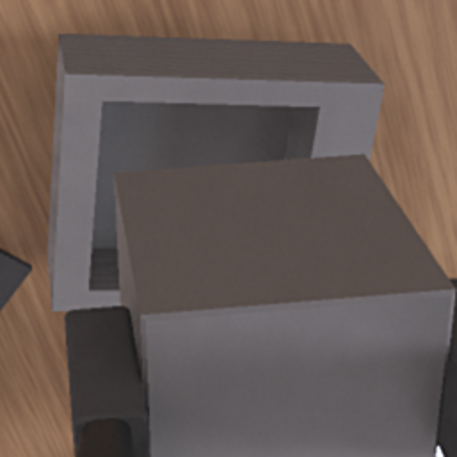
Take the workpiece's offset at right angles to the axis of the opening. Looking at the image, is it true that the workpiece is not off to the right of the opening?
No
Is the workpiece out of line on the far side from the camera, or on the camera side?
On the camera side, 5.2 mm.
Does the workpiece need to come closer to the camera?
No.
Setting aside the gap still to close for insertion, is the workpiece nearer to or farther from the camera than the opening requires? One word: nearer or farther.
nearer
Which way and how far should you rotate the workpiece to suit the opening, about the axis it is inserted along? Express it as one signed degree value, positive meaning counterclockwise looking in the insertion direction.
-7°
